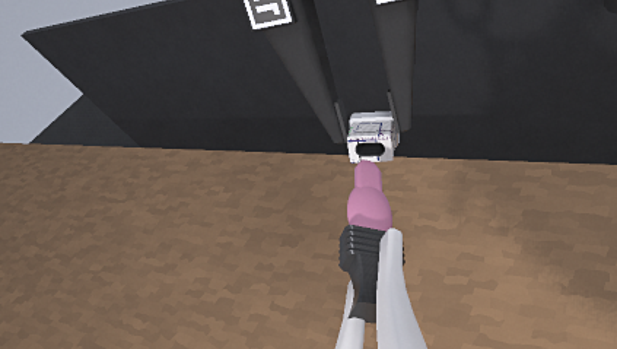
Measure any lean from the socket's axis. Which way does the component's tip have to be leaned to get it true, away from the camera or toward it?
Away
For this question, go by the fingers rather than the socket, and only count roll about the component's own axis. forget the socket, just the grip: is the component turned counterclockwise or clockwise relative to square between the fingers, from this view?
counterclockwise
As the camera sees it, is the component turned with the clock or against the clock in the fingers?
against
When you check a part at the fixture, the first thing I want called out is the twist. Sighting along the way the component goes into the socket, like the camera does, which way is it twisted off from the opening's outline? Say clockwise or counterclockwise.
clockwise
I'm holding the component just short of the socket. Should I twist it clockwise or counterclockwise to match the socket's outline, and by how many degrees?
Counterclockwise, 27 degrees.
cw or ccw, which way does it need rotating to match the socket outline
ccw
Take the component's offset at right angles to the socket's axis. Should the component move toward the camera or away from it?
away
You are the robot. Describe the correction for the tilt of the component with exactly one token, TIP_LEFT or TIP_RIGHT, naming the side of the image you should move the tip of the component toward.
TIP_RIGHT
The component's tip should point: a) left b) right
b
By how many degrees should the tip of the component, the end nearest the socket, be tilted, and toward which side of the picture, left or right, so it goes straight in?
10° to the right
